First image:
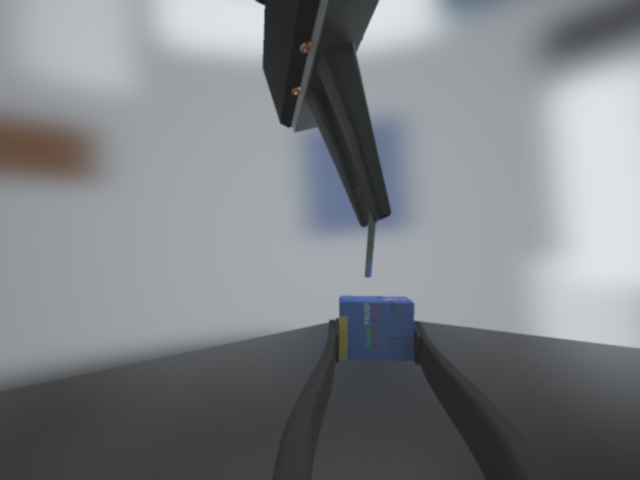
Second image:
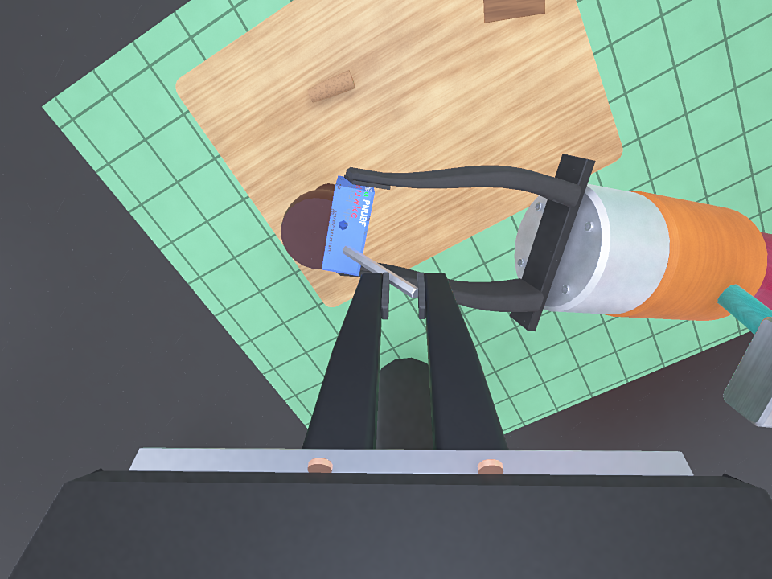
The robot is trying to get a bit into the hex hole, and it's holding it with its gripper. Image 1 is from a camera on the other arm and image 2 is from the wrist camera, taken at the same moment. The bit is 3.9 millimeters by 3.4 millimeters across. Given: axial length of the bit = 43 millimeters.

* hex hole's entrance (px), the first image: [380, 297]
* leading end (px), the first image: [367, 276]
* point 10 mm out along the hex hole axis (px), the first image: [380, 277]
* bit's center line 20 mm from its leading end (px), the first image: [370, 243]
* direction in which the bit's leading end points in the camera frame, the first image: [0.00, 0.85, 0.53]
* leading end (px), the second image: [346, 249]
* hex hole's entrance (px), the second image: [343, 225]
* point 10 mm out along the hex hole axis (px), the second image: [342, 231]
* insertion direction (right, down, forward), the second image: [-0.06, -0.37, 0.93]
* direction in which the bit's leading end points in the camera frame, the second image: [-0.59, -0.40, 0.70]
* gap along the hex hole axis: 11 mm
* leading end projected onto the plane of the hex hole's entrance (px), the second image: [346, 241]
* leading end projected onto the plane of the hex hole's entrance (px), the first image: [367, 297]
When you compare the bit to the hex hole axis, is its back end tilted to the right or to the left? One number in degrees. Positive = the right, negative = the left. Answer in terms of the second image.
33
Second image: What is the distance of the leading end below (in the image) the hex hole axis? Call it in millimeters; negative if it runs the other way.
7
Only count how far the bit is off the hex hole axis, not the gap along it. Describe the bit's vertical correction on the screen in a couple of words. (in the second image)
Move it up
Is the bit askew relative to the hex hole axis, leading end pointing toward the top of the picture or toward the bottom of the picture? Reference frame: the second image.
up
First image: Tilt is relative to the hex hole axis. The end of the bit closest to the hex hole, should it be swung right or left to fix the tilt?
It should be swung right.
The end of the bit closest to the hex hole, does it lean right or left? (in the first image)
It leans left.
